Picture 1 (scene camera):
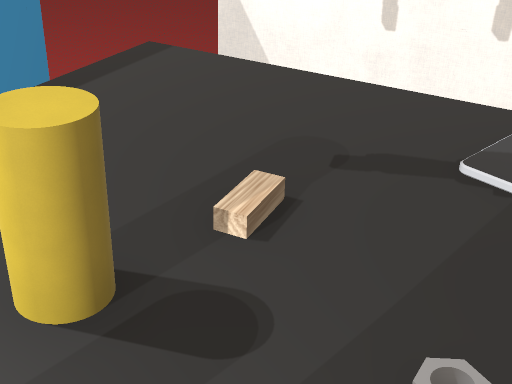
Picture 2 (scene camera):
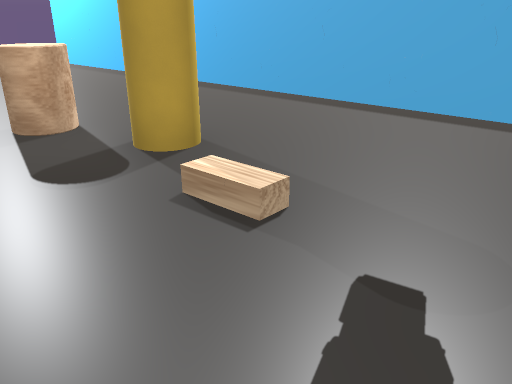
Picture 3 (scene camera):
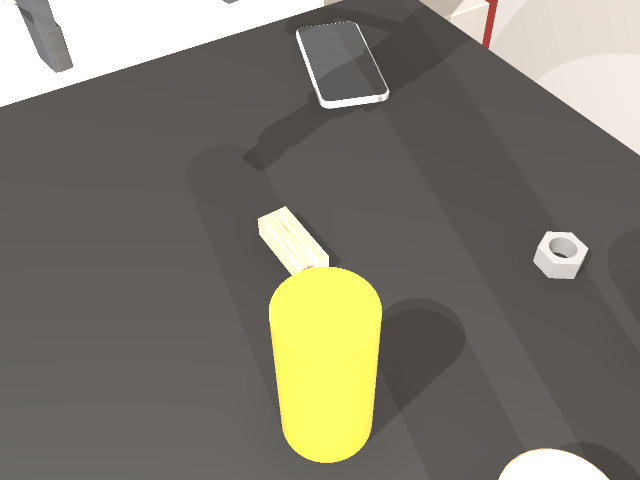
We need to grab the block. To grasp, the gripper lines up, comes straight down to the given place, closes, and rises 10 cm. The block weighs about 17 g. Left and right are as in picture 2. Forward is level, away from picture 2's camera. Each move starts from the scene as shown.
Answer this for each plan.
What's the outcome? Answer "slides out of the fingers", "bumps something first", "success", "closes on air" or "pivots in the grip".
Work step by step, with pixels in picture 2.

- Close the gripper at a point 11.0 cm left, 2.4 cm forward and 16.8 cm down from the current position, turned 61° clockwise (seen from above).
Open fingertips: (116, 167) and (283, 171)
Their height above the table: 1.2 cm
Way in: clear.
The fingers overlap it by 0.6 cm from their tips.
They meet a corner or a slope.
That's too steep for friction to hold.
Answer: slides out of the fingers

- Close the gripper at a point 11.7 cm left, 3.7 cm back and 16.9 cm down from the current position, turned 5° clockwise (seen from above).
Open fingertips: (71, 250) and (240, 180)
Their height above the table: 1.1 cm
Way in: a finger hits the block at (257, 173).
Answer: bumps something first
